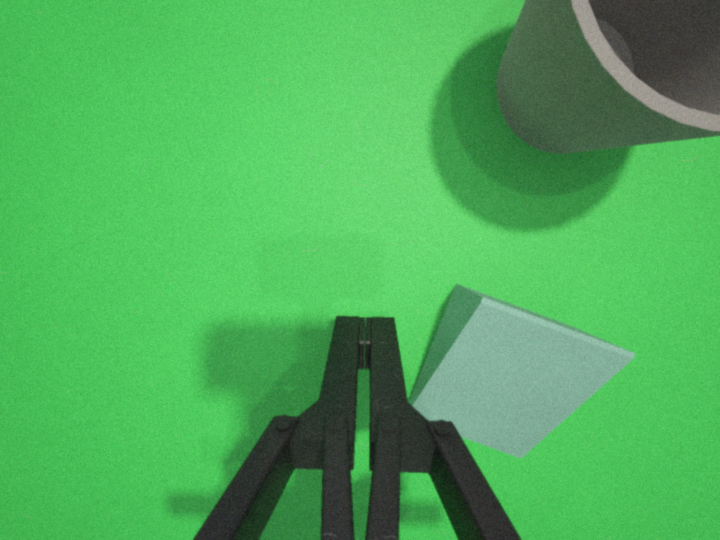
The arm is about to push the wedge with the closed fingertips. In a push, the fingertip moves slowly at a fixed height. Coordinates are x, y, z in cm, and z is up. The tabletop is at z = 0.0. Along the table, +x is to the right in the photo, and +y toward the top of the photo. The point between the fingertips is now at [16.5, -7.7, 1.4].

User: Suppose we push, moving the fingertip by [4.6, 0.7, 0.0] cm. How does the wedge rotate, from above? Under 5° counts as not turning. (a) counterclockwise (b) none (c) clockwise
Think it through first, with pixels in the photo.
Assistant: The push goes from [364, 329] to [476, 313].
In the photo, it goes mostly right.
The center of mass is at [506, 362].
The push's line passes above the center of mass.
Pushing right, above the center of mass, turns it clockwise.
Answer: c
